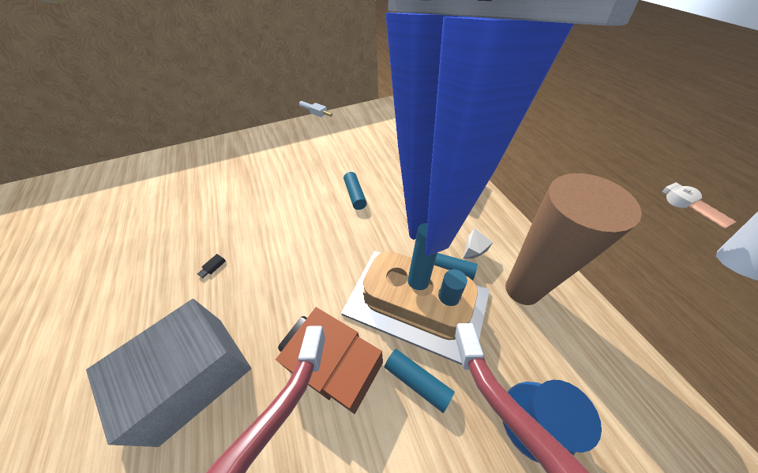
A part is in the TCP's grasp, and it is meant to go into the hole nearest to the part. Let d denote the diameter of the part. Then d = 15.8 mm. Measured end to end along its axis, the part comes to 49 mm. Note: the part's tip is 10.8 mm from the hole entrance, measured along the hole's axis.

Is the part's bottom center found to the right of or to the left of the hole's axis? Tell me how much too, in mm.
3.8 mm left
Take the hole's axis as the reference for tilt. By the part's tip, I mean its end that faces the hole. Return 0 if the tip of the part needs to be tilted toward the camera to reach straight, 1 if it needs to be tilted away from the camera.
1
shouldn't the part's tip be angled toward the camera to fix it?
no
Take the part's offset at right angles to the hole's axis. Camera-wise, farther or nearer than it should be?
Nearer
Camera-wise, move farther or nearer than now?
Farther
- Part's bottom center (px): [418, 281]
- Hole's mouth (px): [422, 285]
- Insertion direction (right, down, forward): [0.03, 0.62, 0.79]
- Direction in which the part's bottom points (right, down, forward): [-0.07, 0.77, 0.63]
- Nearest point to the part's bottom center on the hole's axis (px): [423, 278]
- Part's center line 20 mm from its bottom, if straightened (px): [420, 267]
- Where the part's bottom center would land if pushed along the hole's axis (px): [417, 288]
